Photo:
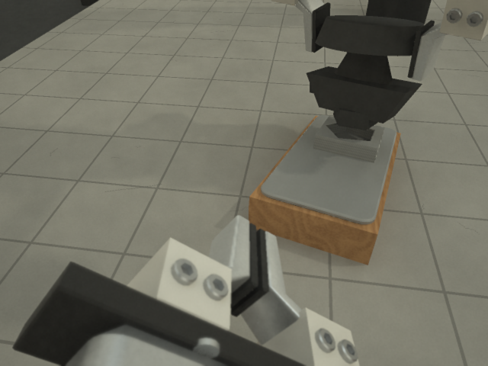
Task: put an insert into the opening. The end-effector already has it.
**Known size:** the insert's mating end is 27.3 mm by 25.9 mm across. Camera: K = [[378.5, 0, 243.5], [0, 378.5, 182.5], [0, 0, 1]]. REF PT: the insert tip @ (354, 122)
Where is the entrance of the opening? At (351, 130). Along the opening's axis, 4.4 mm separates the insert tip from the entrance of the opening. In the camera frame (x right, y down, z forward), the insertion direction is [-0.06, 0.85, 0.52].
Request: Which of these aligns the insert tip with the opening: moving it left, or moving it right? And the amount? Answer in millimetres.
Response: 0.5 mm left
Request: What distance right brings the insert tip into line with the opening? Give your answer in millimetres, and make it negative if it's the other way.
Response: -0.5
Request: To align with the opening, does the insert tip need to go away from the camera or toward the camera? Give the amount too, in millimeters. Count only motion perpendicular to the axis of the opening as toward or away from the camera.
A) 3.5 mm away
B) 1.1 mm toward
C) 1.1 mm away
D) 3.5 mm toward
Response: D
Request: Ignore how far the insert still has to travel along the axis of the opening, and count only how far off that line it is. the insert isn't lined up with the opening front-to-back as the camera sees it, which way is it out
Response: back, away from the camera
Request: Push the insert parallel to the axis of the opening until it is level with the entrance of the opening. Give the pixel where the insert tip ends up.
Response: (352, 128)
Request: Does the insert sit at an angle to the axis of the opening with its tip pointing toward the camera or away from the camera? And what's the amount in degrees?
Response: 2 degrees toward
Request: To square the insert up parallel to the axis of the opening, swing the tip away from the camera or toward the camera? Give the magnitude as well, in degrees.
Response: 2 degrees away
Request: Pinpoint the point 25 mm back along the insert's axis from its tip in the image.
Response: (362, 80)
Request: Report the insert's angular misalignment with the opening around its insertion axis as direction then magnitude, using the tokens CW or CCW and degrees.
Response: CW 15
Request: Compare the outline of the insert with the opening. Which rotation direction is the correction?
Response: Counterclockwise
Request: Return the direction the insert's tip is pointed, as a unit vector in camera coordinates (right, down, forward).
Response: [-0.04, 0.87, 0.49]
